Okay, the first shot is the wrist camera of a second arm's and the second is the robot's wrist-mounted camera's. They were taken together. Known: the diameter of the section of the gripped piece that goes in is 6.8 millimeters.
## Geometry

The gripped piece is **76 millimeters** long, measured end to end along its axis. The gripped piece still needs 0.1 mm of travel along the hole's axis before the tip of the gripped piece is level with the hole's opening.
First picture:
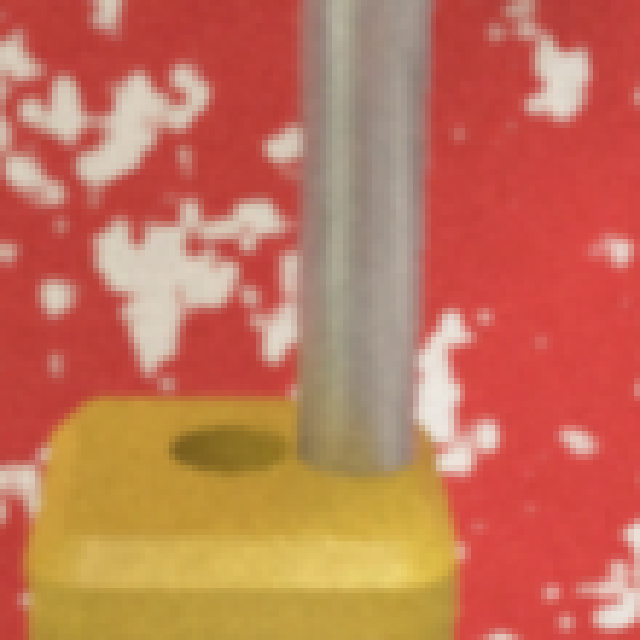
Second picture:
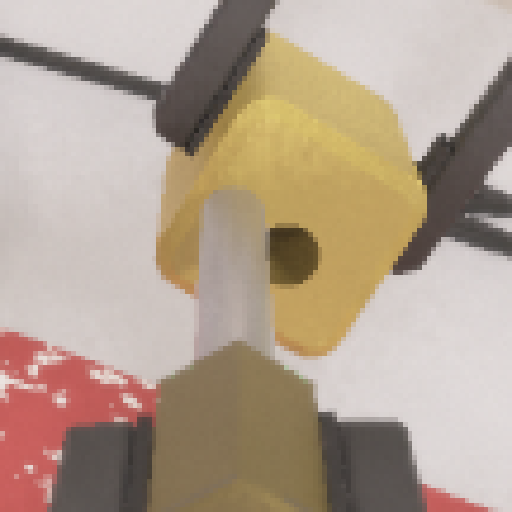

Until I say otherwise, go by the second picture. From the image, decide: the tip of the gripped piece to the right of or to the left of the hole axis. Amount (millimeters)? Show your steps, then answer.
Leading end at x=233, y=217, hole at x=287, y=255
Gap along the axis ≈ 0.1 mm
Pushed straight in, it lands at x=233, y=216
Its miss has a component of 51.2 px left
Scale that way ≈ 9.5 px/mm
Offset = 51.2 / 9.5 = 5.4 mm
=> 5.4 mm left
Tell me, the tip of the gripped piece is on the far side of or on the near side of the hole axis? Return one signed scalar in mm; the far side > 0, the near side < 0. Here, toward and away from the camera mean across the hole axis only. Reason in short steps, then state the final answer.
The second picture: leading end at x=233, y=217, hole at x=287, y=255
The first picture: leading end at x=355, y=451, hole at x=230, y=448
Let g be the gap along the axis, d the offset away from the second picture's camera, and s the offset to the right in the second picture
s ≈ -5.4 mm
In the second picture it looks -4.6 mm out along the axis: 0.33 g + 0.94 d + 0.04 s = -4.6
In the first picture it looks -0.2 mm out along the axis: 0.92 g + 0.32 d - 0.22 s = -0.2
Solving: g = 0.1 mm, d = -4.7 mm
=> -4.7
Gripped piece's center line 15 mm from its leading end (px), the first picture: x=362, y=195
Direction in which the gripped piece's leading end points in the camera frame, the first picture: [-0.01, 0.92, 0.40]
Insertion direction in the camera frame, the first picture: [-0.01, 0.92, 0.40]
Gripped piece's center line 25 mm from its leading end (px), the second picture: x=234, y=300
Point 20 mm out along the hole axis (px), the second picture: x=293, y=324
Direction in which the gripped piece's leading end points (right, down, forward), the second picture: [-0.03, -0.32, 0.95]
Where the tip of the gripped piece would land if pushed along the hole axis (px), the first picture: x=355, y=454
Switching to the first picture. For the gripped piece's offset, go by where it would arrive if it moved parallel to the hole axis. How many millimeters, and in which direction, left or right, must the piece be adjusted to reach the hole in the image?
7.1 mm, left
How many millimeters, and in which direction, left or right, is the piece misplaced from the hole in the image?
7.1 mm, right
